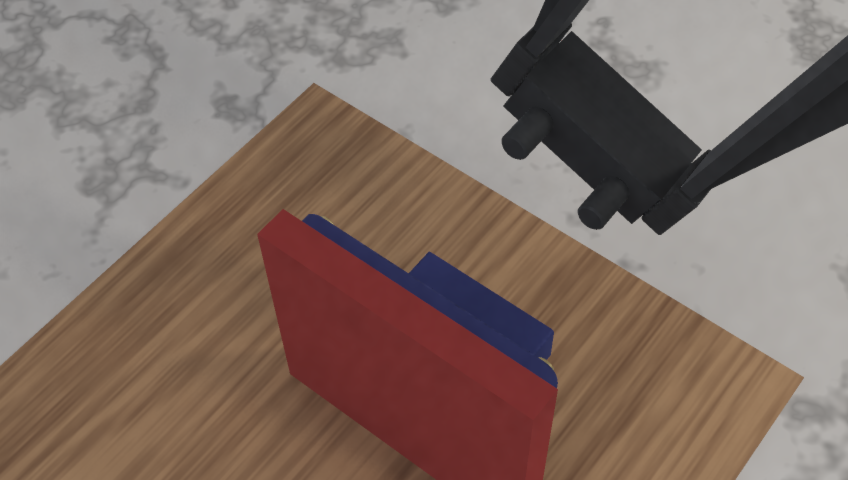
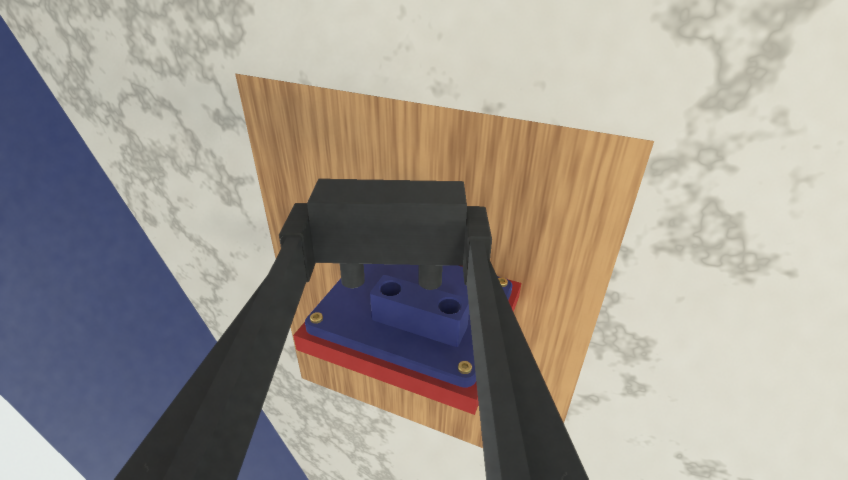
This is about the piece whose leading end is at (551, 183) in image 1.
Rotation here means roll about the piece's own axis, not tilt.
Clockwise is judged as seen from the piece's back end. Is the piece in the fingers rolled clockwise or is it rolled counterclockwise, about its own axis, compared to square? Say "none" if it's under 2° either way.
none
